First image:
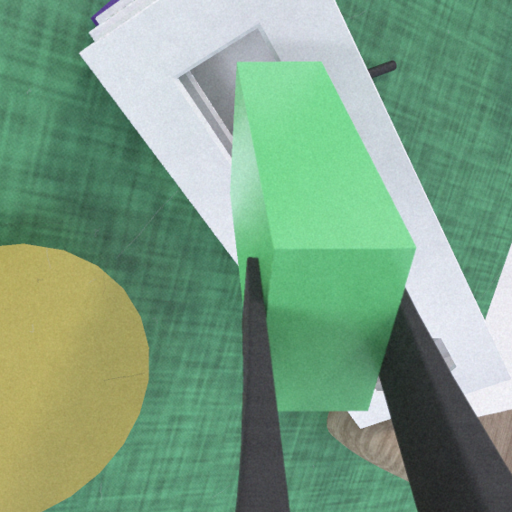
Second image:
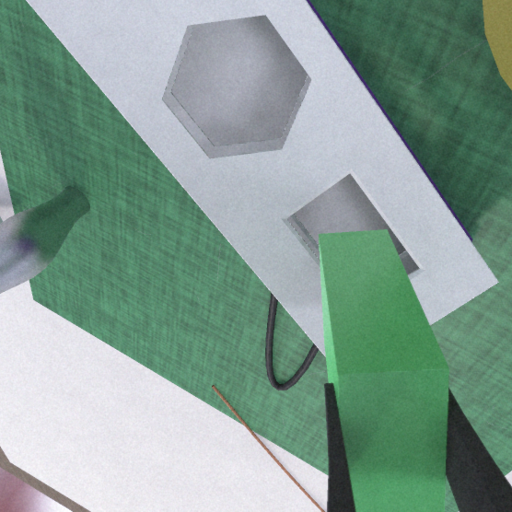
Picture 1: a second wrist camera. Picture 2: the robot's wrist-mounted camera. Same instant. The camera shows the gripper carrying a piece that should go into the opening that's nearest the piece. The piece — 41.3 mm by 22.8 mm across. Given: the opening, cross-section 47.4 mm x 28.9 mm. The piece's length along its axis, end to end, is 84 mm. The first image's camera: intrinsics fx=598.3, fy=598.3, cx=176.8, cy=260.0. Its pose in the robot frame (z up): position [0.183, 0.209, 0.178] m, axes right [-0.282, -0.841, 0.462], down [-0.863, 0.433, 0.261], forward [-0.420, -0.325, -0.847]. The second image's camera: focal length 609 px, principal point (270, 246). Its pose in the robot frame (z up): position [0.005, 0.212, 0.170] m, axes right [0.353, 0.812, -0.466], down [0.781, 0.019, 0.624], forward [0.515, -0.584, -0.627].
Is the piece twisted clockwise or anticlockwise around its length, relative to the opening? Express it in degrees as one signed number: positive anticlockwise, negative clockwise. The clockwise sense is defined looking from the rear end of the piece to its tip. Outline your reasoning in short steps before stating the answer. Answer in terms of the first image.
Across its tip, its midline runs from (233, 132) to (311, 131)
Matched to the opening, that would run from (238, 151) to (307, 112)
So it's rolled about 33° clockwise
Answer: -33
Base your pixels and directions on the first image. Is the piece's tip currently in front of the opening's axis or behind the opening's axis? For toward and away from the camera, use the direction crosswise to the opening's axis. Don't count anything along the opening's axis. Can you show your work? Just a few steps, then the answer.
The first image: tip at (272, 132), opening at (253, 115)
The second image: tip at (354, 287), opening at (354, 245)
Let g be the gap along the axis, d the offset away from the first image's camera, and s the offset to the right in the first image
s ≈ 4.7 mm
In the first image it looks 5.6 mm out along the axis: 0.43 g + 0.9 d - 0.02 s = 5.6
In the second image it looks 13.8 mm out along the axis: 0.38 g - 0.92 d - 0.05 s = 13.8
Solving: g = 24.2 mm, d = -5.2 mm
Answer: In front
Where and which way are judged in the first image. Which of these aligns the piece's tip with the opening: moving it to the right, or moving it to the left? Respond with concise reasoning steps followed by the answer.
Tip at (272, 132), opening at (253, 115)
Gap along the axis ≈ 24.4 mm
Pushed straight in, it lands at (265, 97)
Its miss has a component of 14.7 px to the right
Scale that way ≈ 3.12 px/mm
Offset = 14.7 / 3.12 = 4.7 mm
Answer: Left
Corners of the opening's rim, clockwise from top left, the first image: (177, 79), (257, 29), (324, 149), (250, 187)
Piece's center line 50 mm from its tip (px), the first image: (298, 231)
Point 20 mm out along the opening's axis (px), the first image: (257, 143)
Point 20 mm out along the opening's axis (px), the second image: (361, 265)
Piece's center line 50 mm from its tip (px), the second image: (373, 367)
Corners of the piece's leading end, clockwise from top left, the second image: (318, 233), (387, 229), (388, 338), (324, 341)
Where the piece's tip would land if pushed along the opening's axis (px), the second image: (346, 260)
